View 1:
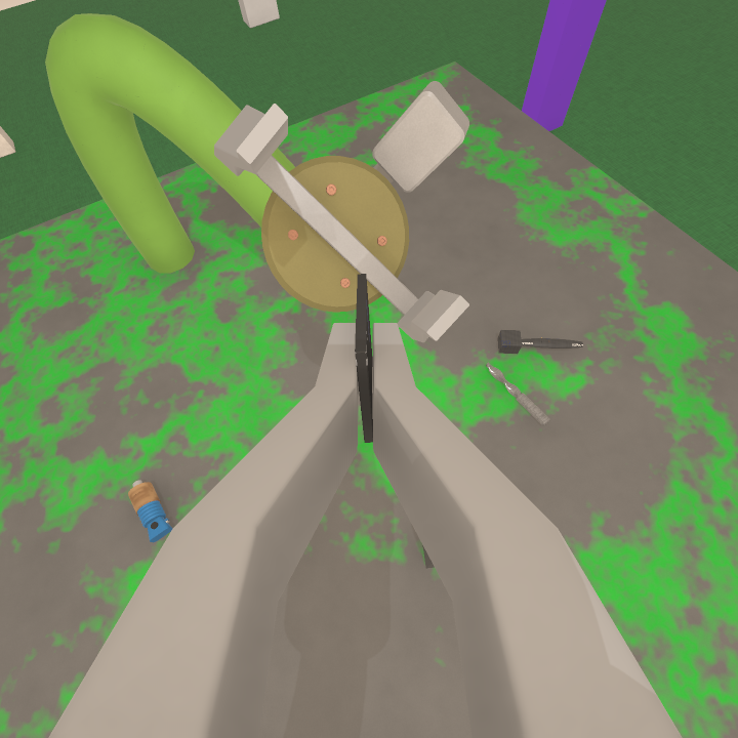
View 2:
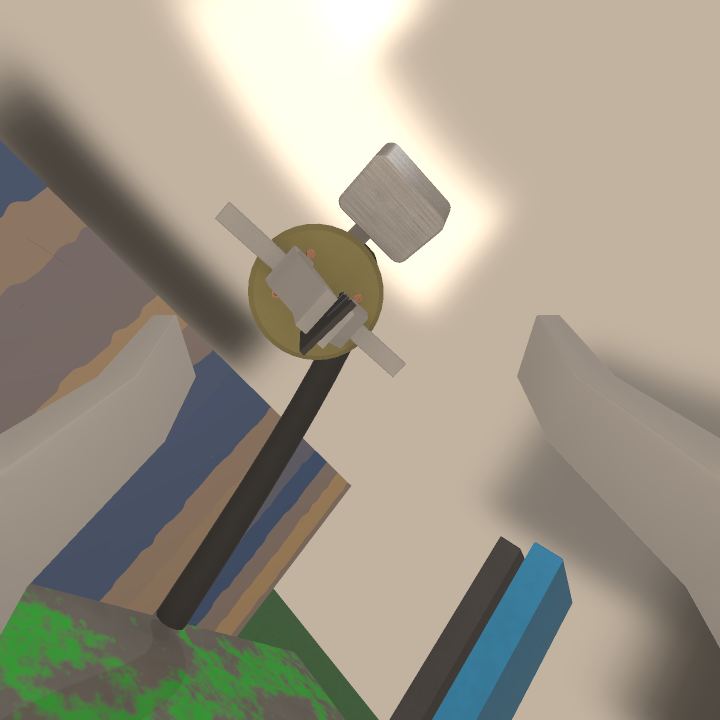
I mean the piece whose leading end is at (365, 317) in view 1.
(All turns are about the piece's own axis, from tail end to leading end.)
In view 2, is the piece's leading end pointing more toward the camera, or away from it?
Toward

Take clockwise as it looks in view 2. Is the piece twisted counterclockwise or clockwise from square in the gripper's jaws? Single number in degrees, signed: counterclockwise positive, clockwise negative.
-4

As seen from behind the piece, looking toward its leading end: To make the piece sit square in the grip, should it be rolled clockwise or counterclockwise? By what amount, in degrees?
Clockwise, 4 degrees

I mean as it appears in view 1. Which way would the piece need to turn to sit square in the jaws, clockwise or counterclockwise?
Clockwise

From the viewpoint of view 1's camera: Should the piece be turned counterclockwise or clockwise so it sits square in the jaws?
Clockwise
